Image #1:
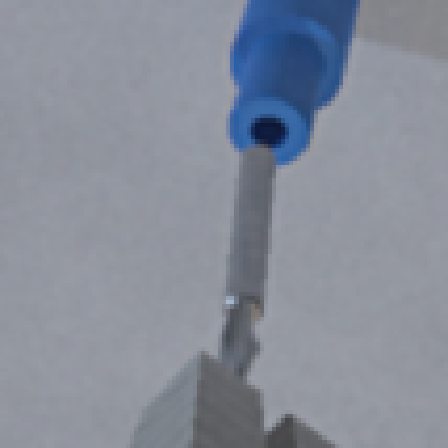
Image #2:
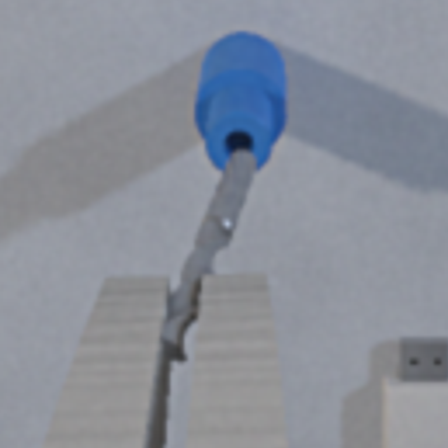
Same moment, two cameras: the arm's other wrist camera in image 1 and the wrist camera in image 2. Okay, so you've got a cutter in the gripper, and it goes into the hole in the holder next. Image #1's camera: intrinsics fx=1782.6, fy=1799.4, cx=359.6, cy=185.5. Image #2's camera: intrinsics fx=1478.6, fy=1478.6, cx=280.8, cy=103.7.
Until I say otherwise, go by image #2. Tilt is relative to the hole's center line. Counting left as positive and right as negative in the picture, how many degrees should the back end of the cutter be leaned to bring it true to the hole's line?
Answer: -6°

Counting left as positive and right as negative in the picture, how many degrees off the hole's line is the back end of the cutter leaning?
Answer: 6°

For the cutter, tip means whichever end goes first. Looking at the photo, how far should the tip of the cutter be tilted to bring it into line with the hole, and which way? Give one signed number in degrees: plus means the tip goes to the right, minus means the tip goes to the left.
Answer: -6°
